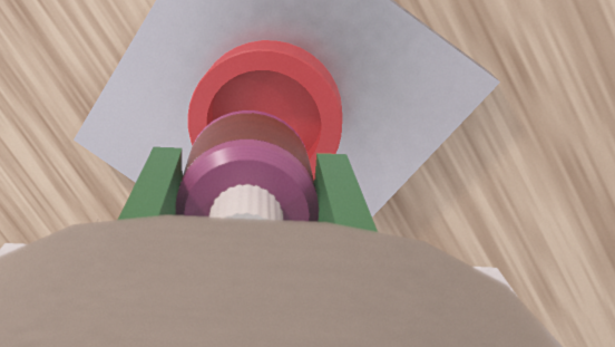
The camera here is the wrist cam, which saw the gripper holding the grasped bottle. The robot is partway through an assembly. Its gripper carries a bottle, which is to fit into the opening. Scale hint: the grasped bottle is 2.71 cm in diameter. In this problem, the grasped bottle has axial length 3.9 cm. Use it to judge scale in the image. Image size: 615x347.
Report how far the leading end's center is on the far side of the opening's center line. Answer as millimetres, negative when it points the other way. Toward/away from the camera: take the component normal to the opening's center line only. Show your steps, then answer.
Leading end at [248, 165], opening at [262, 126]
Gap along the axis ≈ 17.7 mm
Pushed straight in, it lands at [257, 138]
Its miss has a component of 13.0 px to the far side
Scale that way ≈ 3.73 px/mm
Offset = 13.0 / 3.73 = 3.5 mm
Answer: 3.5

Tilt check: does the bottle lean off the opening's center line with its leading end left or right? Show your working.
Leading end at [248, 165]
20 mm back along its center line: [246, 201]
If it were straight, that would be at [234, 204]
The difference has a component of 10.7 px right
At about 5.09 px/mm, that's 10.7 / 5.09 = 2.1 mm
Its back end leans asin(2.1 / 20) = 6° that way, so its leading end points left
Answer: Left

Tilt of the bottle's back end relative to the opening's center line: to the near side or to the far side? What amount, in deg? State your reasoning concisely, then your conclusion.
Leading end at [248, 165]
20 mm back along its center line: [246, 201]
If it were straight, that would be at [234, 204]
The difference has a component of 6.2 px to the near side
At about 4.51 px/mm, that's 6.2 / 4.51 = 1.4 mm
Its back end leans asin(1.4 / 20) = 4° that way, so its leading end points to the far side
Answer: Near side, 4°

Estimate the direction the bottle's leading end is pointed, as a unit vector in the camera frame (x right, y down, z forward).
[0.07, -0.37, 0.93]

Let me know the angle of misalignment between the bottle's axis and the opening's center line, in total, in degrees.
7°
